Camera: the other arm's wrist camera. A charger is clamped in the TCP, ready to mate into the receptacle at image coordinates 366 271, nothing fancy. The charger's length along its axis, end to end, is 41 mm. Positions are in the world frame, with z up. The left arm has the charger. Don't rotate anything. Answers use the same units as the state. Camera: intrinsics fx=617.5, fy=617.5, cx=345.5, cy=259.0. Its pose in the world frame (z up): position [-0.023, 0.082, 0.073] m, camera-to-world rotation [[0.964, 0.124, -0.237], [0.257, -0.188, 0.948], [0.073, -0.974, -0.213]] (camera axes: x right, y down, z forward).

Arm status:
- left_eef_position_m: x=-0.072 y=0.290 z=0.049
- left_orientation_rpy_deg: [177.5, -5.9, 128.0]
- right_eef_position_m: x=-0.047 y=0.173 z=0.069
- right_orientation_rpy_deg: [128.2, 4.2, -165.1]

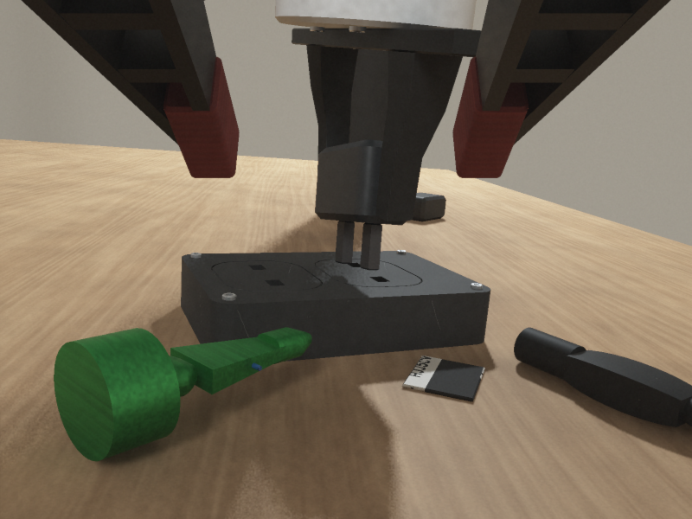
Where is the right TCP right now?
x=-0.047 y=0.173 z=0.069

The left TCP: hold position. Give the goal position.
x=-0.072 y=0.290 z=0.049
